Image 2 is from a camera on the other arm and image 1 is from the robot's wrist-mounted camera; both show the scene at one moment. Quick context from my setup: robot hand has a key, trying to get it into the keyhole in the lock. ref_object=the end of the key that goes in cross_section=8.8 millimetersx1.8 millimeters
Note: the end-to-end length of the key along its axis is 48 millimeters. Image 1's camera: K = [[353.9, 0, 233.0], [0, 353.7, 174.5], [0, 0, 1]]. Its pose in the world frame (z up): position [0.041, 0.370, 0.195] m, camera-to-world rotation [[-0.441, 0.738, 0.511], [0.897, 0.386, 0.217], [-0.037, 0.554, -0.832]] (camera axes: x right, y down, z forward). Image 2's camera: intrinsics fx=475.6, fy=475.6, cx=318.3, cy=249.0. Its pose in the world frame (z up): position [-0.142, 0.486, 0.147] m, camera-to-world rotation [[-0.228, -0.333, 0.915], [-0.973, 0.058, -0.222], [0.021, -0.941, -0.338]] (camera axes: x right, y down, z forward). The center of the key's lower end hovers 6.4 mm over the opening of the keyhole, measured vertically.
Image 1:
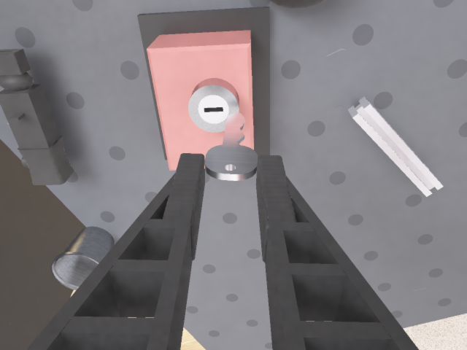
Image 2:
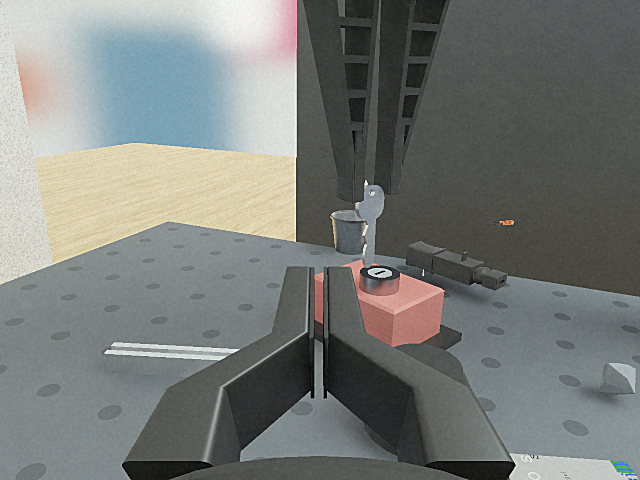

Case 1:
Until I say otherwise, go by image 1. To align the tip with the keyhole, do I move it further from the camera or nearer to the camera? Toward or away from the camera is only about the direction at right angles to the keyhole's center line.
Further

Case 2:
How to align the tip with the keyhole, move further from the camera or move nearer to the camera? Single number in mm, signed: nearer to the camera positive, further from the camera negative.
-2.0

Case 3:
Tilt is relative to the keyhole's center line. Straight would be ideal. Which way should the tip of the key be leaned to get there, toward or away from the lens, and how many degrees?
Away from the lens, 3.2°

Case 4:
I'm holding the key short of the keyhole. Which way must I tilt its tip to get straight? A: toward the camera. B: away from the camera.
B

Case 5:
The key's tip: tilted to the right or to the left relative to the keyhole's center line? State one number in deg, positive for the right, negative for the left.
+1.4

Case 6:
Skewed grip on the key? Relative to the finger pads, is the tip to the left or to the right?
Right

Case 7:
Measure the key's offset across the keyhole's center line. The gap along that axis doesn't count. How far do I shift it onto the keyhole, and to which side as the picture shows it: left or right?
11.5 mm to the left

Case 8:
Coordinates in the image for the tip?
[237, 114]

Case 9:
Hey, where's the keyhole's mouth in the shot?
[213, 109]

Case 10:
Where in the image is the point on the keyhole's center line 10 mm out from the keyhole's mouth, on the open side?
[211, 118]

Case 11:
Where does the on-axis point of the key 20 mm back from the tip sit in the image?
[234, 136]

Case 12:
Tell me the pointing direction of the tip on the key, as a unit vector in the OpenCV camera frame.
[0.07, -0.60, 0.80]

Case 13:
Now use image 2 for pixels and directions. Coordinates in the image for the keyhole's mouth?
[379, 272]

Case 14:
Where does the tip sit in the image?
[367, 267]

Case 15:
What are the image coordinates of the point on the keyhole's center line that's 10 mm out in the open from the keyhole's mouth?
[380, 257]

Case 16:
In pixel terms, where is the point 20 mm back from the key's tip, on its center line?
[368, 234]

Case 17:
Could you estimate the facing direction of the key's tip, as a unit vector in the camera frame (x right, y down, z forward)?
[-0.01, 0.96, 0.28]

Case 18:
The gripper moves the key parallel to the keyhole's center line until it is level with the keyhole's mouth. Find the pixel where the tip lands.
[366, 277]

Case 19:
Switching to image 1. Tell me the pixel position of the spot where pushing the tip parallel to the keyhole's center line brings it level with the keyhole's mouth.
[237, 109]

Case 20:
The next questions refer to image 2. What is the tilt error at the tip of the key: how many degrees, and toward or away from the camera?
3.4° toward the camera

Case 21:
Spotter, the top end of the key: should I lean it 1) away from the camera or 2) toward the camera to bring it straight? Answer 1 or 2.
2
